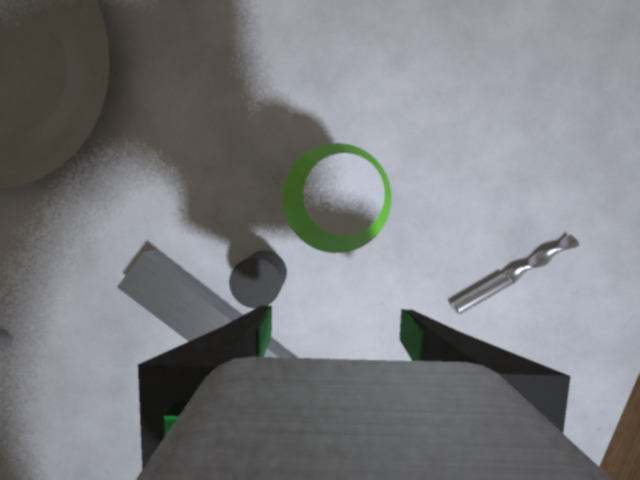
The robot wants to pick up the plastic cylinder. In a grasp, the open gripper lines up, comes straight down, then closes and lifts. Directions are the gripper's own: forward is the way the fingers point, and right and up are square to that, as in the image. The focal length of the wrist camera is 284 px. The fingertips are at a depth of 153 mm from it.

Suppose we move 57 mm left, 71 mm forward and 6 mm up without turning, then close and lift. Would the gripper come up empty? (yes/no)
no

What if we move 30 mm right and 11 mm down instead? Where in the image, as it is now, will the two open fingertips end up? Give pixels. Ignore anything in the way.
[327, 342] and [454, 345]

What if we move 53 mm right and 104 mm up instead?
[380, 124] and [518, 127]

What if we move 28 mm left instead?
[220, 319] and [348, 322]

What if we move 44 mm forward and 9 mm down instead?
[282, 308] and [381, 311]
